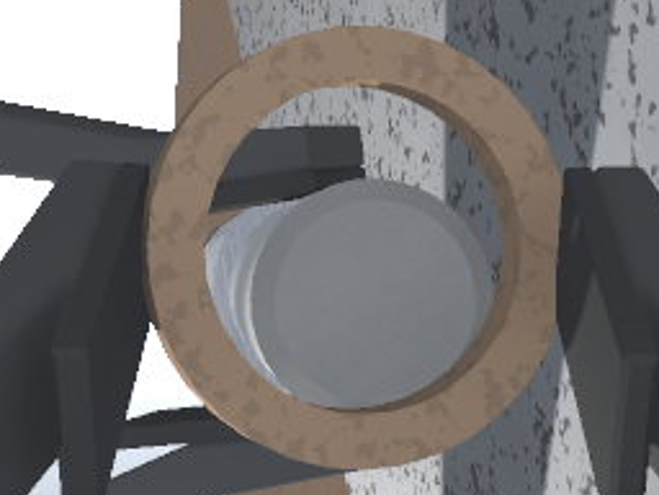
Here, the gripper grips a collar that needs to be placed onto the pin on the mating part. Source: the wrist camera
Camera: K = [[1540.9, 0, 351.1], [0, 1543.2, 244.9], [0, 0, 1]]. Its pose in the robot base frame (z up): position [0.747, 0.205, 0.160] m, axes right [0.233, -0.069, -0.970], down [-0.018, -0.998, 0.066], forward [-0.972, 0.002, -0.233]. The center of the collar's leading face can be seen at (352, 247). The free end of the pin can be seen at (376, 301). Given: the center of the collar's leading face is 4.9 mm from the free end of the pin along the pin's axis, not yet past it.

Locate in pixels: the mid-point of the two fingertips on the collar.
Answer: (355, 236)
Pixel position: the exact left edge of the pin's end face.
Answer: (274, 302)
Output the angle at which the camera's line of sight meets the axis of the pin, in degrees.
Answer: 8°
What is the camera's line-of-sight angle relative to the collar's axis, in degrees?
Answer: 17°
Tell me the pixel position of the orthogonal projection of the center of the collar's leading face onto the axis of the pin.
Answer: (384, 303)
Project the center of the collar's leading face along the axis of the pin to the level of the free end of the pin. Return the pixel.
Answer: (345, 248)
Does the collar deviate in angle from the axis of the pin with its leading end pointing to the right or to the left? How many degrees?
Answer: left, 10°
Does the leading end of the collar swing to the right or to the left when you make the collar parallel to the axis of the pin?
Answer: right
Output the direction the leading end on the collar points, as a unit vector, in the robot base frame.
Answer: [-1.00, 0.02, 0.06]
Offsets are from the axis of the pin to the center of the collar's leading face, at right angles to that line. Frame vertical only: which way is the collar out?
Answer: Toward the top
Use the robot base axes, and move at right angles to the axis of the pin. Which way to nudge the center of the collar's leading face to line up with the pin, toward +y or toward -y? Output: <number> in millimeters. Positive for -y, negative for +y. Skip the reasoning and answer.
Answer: 4.9
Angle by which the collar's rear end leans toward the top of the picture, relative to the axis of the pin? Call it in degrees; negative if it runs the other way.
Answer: -1
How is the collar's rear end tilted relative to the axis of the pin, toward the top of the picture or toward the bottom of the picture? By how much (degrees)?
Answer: down, 1°
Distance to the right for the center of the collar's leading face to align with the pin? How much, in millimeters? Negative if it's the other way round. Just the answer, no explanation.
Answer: 2.7
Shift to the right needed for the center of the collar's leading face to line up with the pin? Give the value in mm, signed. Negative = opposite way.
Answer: 2.7
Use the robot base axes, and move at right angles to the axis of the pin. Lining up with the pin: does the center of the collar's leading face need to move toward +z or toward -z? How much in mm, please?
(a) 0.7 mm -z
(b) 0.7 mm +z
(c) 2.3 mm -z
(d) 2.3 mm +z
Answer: c
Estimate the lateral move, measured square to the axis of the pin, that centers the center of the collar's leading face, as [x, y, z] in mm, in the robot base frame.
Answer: [0.3, -4.9, -2.3]
